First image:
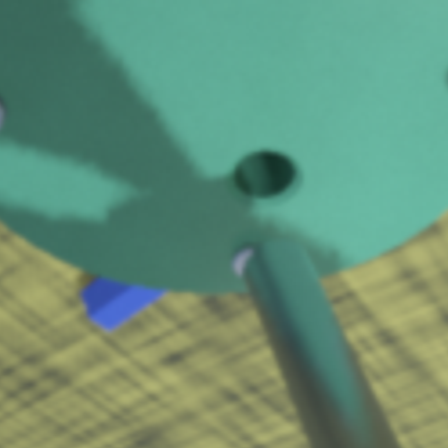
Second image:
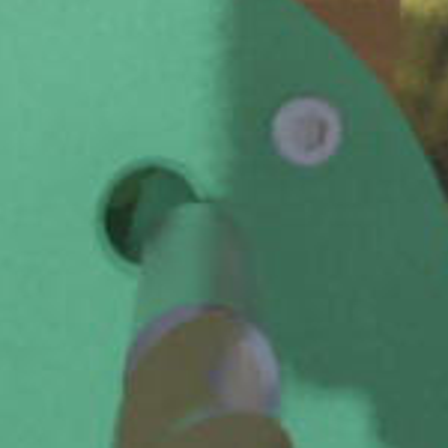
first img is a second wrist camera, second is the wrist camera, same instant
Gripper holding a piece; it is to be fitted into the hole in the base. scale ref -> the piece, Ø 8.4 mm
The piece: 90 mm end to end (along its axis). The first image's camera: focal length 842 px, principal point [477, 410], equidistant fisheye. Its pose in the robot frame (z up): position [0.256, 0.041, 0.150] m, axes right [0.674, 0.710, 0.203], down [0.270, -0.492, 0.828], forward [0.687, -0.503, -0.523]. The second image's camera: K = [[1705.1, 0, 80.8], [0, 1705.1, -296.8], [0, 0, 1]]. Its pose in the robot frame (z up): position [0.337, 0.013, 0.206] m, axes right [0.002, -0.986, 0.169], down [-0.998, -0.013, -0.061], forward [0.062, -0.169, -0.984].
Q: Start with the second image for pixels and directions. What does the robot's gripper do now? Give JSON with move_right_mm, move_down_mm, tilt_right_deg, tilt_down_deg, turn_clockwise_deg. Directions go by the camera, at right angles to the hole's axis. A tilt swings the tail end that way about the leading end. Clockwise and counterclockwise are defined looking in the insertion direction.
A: {"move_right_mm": 0.0, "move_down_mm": 0.7, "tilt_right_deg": 13, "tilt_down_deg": 5, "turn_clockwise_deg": 0}
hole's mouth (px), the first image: [264, 179]
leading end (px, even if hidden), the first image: [273, 263]
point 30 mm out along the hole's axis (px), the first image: [275, 354]
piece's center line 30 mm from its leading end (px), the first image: [352, 442]
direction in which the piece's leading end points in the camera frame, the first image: [-0.42, -0.71, 0.56]
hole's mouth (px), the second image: [155, 219]
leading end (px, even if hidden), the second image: [197, 258]
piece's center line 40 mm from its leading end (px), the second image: [200, 385]
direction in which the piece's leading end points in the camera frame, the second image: [0.06, 0.15, 0.99]
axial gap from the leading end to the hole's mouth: 15 mm
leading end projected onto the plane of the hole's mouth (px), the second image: [154, 211]
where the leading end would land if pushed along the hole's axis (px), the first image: [268, 181]
